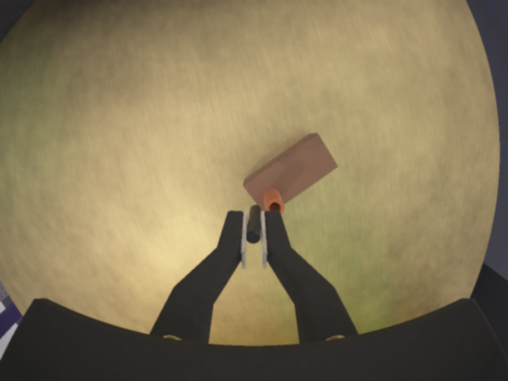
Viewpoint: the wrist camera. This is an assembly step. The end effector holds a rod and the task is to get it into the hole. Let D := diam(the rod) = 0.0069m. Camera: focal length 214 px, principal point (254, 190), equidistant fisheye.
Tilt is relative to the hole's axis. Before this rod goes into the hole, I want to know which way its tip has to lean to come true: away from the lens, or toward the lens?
Away from the lens
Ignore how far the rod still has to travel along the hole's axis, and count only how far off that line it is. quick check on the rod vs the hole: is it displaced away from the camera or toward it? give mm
toward the camera, 2.8 mm
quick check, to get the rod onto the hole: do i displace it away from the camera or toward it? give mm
away from the camera, 2.8 mm
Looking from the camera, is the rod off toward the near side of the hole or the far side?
Near side
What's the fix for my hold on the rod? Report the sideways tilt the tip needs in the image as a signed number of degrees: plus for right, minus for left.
-3°
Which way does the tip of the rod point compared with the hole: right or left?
Right
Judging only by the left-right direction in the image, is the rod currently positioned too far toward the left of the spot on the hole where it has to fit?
Yes
